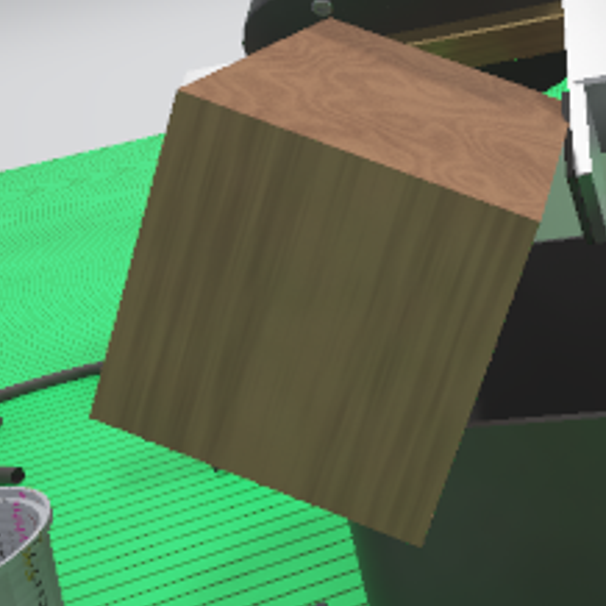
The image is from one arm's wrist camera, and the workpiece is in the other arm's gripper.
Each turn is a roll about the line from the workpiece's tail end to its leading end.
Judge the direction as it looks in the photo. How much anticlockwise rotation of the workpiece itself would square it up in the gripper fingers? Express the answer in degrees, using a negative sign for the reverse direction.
30

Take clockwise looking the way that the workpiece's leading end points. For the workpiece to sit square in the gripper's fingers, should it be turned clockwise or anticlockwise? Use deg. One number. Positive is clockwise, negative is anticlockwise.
30

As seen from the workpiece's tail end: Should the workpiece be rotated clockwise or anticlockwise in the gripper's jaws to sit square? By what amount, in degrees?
30° clockwise

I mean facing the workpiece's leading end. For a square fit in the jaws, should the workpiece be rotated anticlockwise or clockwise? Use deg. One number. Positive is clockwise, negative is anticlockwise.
-30

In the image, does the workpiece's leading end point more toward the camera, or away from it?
toward
